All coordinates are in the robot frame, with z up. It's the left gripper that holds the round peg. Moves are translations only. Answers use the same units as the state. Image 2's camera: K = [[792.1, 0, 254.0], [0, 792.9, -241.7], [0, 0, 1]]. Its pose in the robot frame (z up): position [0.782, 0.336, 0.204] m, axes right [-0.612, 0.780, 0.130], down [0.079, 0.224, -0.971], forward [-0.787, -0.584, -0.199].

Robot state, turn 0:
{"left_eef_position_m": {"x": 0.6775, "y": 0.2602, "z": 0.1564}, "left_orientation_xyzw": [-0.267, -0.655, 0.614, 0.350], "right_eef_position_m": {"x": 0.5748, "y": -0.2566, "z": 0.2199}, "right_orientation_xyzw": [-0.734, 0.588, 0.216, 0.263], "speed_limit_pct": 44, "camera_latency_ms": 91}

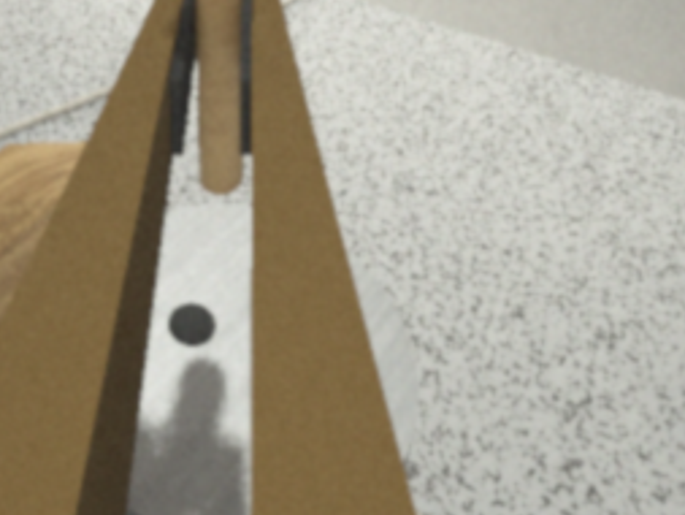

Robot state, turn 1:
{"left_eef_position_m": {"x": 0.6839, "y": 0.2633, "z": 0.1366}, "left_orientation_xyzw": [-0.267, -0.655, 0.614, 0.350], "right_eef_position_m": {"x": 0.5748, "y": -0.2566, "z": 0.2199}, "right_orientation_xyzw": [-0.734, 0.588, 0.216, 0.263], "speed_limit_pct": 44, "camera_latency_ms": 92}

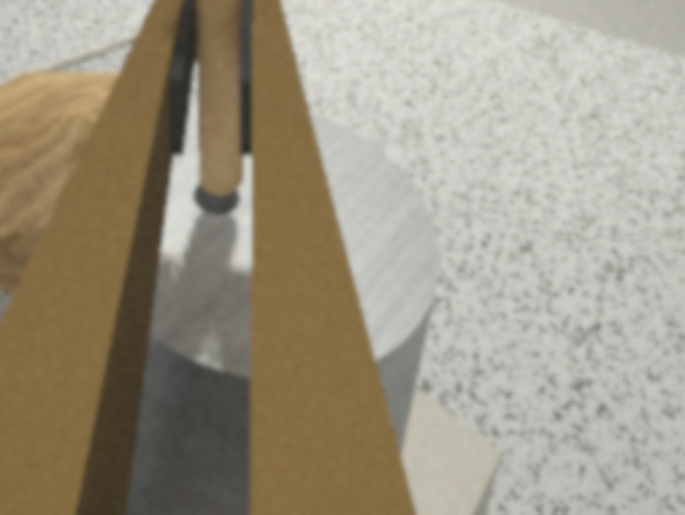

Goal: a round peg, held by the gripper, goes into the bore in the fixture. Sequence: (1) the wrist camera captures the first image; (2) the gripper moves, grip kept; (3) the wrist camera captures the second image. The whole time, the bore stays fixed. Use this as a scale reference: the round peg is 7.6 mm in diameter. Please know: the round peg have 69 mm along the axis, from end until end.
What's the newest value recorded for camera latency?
92 ms
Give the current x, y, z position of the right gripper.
{"x": 0.5748, "y": -0.2566, "z": 0.2199}
